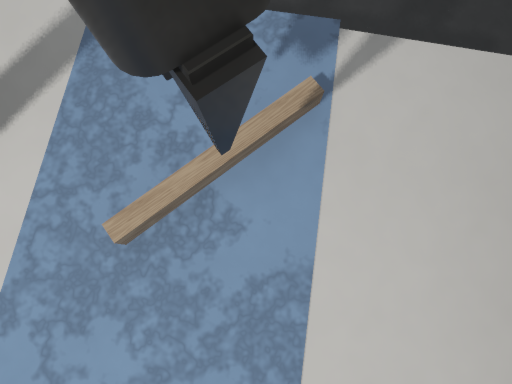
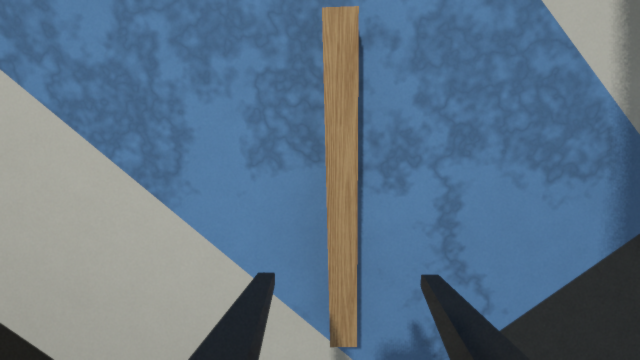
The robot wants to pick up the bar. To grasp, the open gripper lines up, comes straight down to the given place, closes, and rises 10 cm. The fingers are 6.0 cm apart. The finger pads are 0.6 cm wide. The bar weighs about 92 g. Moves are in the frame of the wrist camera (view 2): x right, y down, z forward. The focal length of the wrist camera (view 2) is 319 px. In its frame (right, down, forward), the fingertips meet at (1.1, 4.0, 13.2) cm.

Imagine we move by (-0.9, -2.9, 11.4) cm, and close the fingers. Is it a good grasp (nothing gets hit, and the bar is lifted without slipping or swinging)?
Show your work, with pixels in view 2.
Open fingertips: (283, 194) and (361, 195)
Their height above the table: 1.1 cm
Way in: clear.
The fingers overlap it by 1.6 cm from their tips.
Width at the pads: 2.2 cm
Once gripped, the pads press on it head-on.
Weight: about 92 g
Center of mass: (341, 198), 0.1 cm horizontally from the middle of where it's gripped
The pads can hold that.
Answer: Yes.

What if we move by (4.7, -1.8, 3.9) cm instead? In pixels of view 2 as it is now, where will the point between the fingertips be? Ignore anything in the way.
(428, 221)

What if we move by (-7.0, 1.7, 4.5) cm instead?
(213, 283)

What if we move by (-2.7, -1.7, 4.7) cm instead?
(291, 221)

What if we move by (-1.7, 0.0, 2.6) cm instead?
(308, 262)

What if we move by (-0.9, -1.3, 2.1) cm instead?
(324, 236)

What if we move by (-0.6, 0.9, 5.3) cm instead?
(329, 266)

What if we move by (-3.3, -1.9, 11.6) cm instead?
(291, 207)
